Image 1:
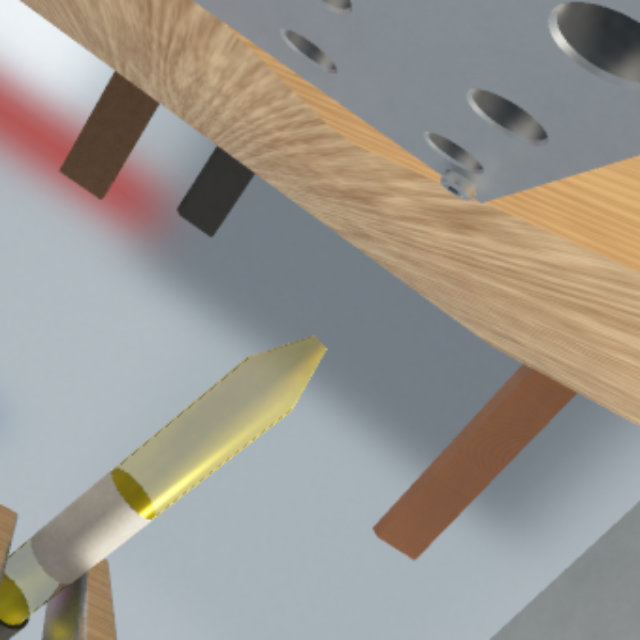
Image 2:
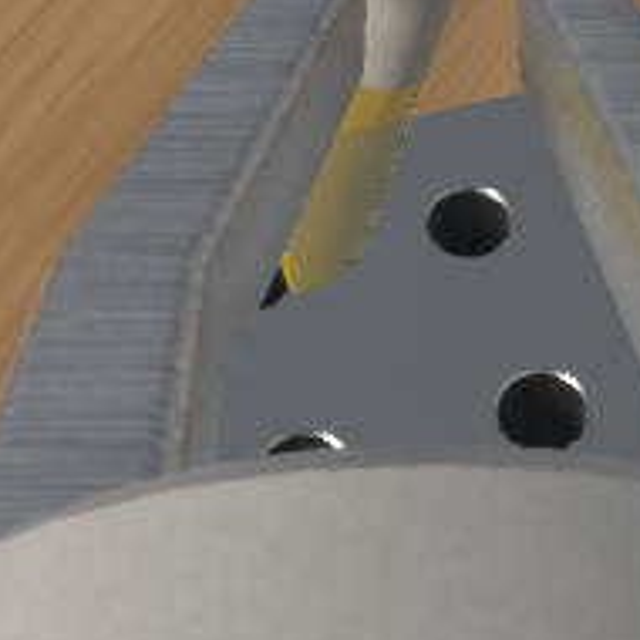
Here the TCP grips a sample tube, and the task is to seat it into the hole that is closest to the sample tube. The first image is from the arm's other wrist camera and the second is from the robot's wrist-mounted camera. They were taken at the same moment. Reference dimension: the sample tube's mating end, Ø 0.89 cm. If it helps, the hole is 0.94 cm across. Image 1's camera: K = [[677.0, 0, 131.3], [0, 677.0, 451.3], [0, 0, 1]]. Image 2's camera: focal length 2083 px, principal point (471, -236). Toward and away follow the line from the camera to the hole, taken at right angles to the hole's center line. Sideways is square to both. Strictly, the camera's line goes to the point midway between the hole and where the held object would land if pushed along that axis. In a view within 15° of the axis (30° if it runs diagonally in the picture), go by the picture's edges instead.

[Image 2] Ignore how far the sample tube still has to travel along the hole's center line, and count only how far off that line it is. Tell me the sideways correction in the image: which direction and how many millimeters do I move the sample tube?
Left, 1 mm
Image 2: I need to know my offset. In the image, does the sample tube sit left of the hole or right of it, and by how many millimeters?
Right of it, 1 mm
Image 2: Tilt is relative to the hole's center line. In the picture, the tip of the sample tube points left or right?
left
